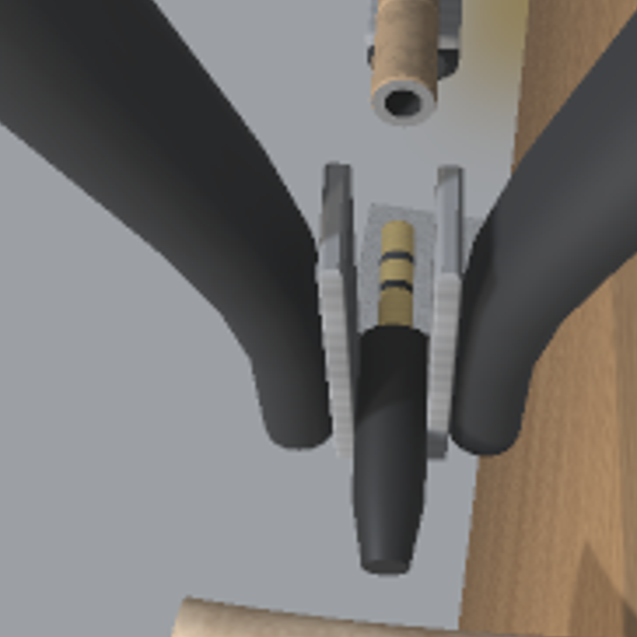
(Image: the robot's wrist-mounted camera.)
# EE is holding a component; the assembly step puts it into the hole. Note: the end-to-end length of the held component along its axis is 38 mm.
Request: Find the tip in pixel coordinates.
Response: [398, 225]

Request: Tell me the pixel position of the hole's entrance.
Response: [403, 103]

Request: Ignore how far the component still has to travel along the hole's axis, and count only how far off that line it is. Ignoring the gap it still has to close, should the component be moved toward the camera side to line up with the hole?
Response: Yes

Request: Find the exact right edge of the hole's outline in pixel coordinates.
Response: [422, 104]

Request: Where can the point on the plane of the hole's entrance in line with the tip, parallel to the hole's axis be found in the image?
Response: [402, 156]

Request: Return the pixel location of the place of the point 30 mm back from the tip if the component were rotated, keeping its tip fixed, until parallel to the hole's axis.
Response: [386, 456]

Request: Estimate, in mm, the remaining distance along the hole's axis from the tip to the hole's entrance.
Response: 11 mm

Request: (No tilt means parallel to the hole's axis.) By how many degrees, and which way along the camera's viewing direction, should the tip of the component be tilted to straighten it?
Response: 12° away from the camera

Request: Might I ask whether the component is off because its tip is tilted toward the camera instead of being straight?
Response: Yes

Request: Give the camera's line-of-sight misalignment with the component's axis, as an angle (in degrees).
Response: 57°

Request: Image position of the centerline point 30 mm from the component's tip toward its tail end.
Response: [388, 486]

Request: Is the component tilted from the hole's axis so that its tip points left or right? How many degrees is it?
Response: left, 1°

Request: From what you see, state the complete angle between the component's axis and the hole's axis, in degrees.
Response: 12°
